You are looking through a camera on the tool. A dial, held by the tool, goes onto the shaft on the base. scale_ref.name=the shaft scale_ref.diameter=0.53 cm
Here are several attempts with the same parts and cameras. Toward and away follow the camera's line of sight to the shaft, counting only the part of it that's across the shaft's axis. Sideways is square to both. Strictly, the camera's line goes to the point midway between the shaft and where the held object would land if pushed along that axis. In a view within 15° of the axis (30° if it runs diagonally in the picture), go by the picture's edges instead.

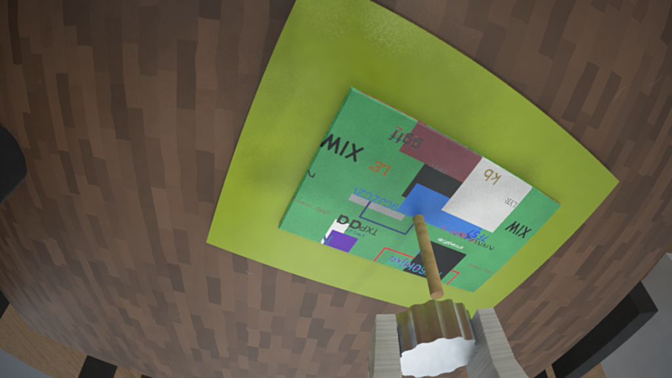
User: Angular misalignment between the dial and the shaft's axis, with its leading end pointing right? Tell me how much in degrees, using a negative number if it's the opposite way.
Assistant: -1

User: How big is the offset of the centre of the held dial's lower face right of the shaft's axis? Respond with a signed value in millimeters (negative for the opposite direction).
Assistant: -4.8

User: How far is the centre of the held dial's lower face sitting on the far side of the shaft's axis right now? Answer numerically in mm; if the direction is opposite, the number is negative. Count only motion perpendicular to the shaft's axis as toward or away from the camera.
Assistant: -4.1
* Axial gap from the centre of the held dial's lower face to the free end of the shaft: 13.6 mm

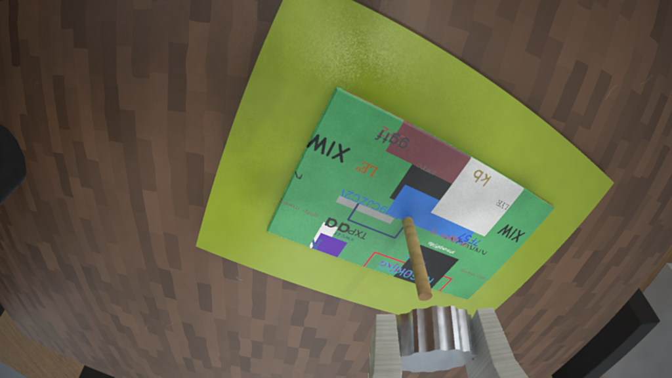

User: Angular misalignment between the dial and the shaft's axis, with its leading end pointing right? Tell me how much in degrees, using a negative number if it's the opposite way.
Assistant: 7

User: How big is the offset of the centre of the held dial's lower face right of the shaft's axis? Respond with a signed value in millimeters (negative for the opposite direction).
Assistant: 0.0

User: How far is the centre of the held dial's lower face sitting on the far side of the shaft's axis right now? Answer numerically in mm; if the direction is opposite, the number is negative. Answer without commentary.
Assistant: -0.1
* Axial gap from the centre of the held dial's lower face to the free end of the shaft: 11.9 mm

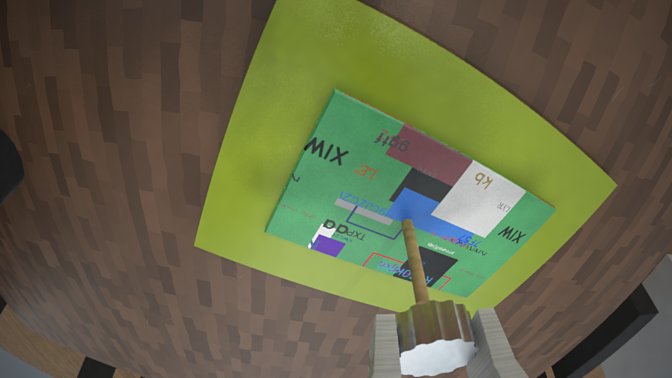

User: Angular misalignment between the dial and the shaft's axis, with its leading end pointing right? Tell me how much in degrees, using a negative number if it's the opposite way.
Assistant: 0

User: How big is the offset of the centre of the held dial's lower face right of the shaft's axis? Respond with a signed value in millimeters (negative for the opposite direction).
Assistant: 1.2

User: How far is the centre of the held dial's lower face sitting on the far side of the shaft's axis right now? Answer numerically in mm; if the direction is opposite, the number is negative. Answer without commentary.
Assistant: -1.6
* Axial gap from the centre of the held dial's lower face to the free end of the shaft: 9.6 mm

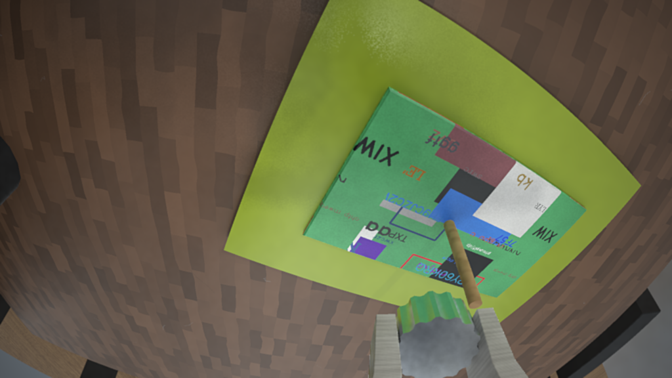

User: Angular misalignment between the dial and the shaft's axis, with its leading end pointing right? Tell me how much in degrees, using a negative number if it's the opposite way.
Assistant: -4

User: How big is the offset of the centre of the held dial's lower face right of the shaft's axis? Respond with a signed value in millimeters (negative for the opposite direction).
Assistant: -17.3
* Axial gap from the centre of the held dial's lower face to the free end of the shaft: 6.2 mm
